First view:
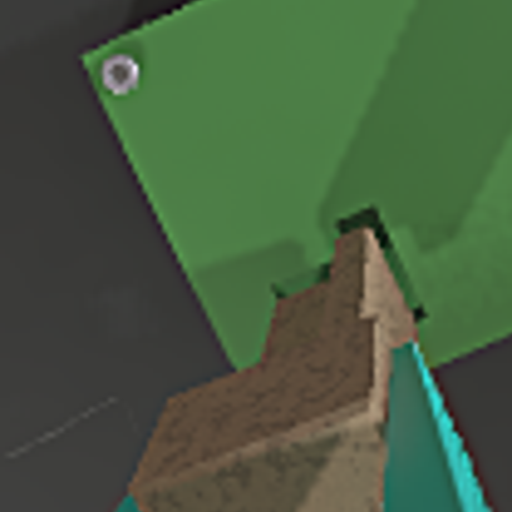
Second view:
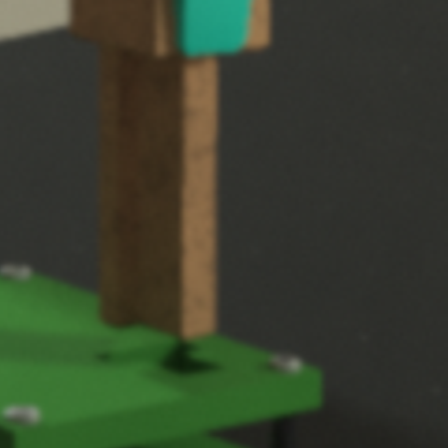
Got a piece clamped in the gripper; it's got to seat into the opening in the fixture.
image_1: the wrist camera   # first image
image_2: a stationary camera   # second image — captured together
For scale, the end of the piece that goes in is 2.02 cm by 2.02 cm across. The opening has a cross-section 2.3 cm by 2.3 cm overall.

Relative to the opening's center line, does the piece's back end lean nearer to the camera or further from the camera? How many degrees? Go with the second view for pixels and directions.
0 degrees

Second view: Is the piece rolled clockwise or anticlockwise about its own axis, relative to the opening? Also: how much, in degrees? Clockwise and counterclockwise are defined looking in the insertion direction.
0 degrees
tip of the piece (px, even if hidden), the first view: [339, 297]
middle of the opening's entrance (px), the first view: [342, 287]
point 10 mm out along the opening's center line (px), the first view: [340, 306]
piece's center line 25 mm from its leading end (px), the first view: [333, 349]
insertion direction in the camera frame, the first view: [0.04, -0.07, 1.00]
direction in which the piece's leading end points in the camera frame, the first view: [0.04, -0.07, 1.00]
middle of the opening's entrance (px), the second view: [169, 359]
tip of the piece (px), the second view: [167, 329]
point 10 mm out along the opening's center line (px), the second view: [170, 314]
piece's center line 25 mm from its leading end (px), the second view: [168, 213]
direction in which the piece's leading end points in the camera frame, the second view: [-0.07, 0.94, 0.32]
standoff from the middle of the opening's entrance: 6.8 mm
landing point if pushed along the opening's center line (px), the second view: [167, 360]
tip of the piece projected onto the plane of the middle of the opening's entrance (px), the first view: [341, 284]
